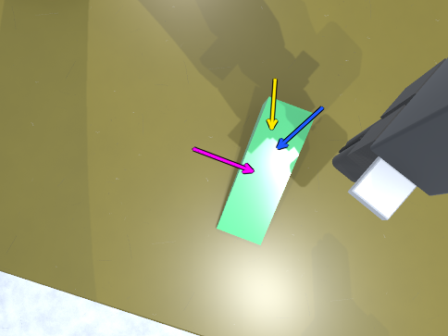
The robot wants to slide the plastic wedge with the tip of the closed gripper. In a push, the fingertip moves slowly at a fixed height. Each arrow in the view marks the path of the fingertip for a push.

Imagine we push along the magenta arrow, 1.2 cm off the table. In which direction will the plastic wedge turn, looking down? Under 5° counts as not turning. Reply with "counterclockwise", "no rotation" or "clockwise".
counterclockwise
